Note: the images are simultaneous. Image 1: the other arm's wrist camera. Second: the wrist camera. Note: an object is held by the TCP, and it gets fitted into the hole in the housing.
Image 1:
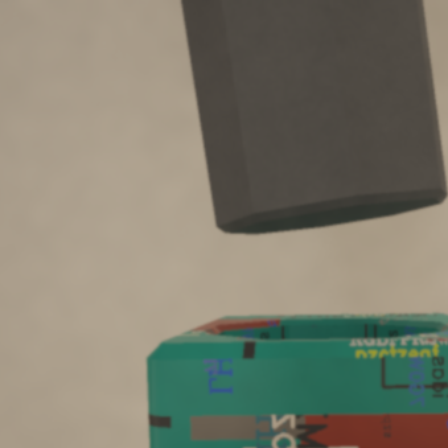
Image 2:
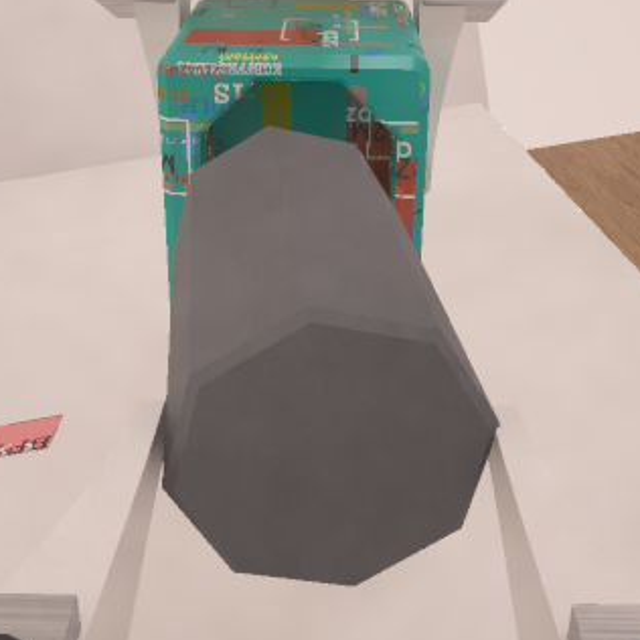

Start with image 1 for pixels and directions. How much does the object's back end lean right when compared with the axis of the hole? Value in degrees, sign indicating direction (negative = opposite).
-7

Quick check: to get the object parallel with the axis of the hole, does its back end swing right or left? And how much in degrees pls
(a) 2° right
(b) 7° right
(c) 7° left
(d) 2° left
b

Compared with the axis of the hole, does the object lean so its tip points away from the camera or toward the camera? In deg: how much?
0°

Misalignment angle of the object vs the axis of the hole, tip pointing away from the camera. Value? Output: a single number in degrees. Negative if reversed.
0

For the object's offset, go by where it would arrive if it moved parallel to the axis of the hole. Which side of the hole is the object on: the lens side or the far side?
the far side
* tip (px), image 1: [335, 218]
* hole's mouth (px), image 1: [328, 327]
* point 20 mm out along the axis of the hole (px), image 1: [326, 201]
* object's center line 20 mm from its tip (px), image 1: [318, 94]
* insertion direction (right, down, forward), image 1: [0.02, 1.00, 0.07]
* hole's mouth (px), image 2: [298, 177]
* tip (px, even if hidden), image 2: [285, 230]
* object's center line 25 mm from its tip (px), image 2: [299, 297]
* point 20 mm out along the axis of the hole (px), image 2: [293, 219]
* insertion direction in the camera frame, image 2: [0.02, -0.38, 0.92]
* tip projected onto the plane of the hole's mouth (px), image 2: [290, 192]
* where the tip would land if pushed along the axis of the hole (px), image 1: [337, 325]
